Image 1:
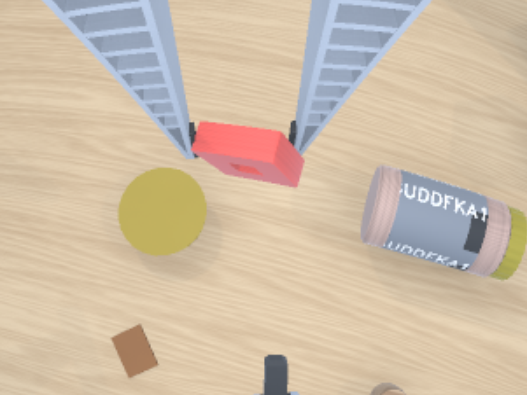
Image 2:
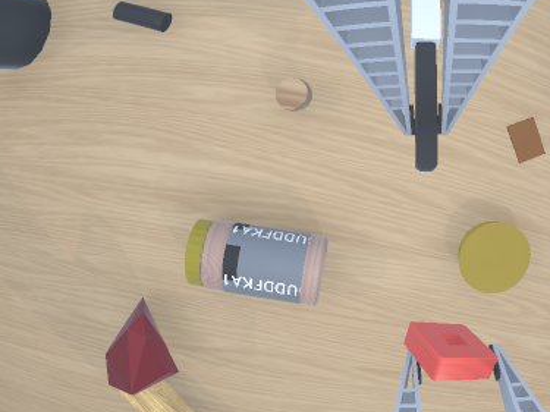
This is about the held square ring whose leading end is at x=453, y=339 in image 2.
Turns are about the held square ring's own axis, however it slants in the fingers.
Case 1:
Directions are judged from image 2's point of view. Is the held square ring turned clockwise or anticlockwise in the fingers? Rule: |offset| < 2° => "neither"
anticlockwise
